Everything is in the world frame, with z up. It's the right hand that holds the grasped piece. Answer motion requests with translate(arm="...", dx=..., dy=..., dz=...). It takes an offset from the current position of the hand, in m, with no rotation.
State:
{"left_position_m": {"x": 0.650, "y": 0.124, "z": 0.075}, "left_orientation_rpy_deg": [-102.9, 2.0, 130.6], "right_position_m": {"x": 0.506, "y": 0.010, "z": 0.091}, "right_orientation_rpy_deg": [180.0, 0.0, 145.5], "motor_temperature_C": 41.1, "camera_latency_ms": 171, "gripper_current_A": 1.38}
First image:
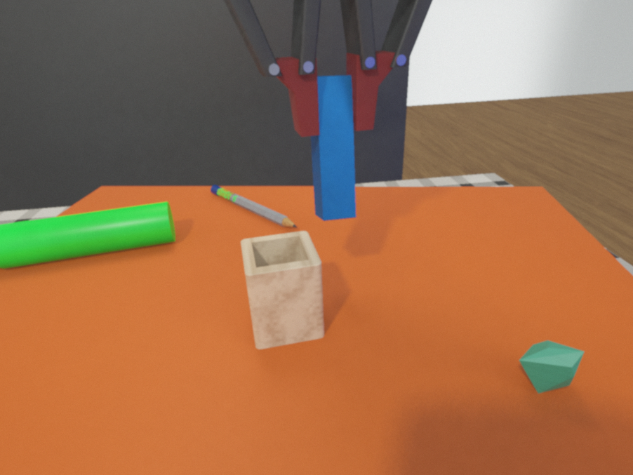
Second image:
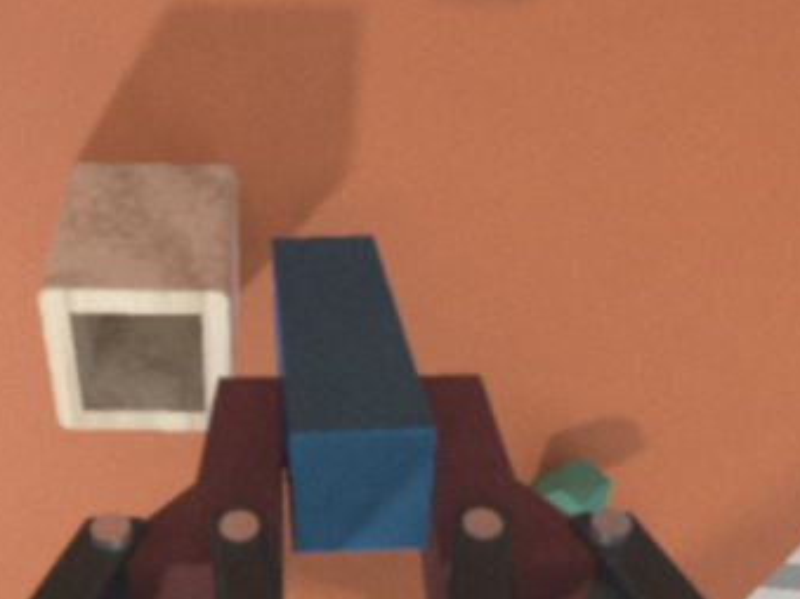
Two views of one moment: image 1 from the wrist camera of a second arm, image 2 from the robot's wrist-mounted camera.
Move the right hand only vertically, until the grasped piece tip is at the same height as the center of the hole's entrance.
translate(arm="right", dx=0.000, dy=0.000, dz=-0.003)
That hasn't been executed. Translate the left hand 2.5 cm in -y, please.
translate(arm="left", dx=0.000, dy=-0.025, dz=0.000)
